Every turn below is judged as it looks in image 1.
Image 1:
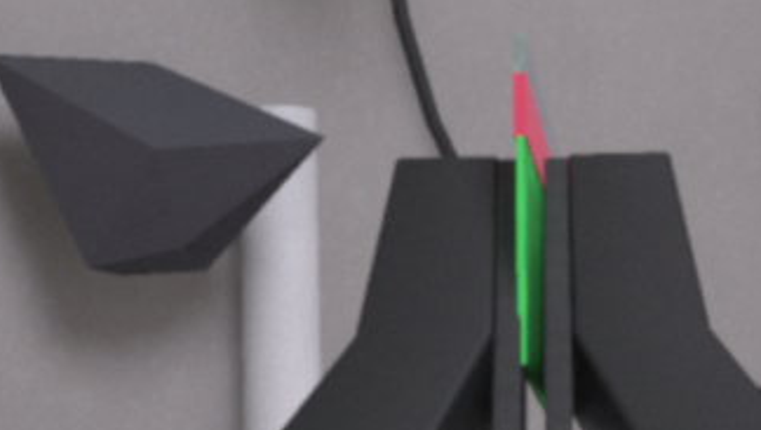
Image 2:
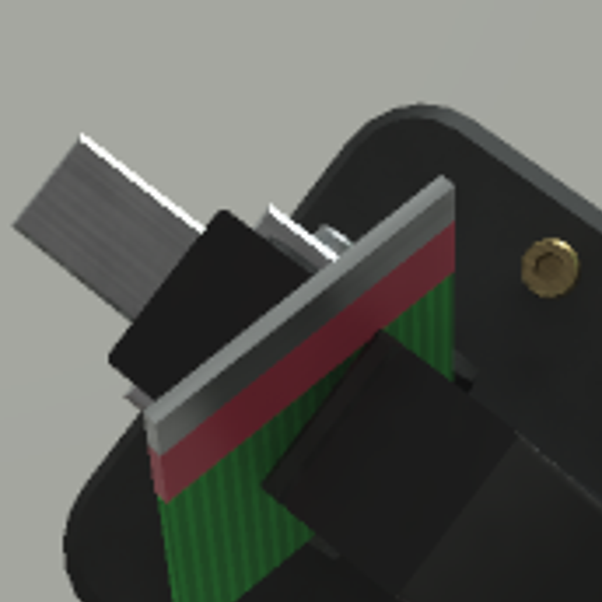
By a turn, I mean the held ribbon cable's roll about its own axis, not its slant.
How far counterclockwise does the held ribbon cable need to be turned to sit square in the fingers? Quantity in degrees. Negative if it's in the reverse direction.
-6
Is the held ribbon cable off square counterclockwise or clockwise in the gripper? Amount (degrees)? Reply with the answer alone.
counterclockwise, 6 degrees
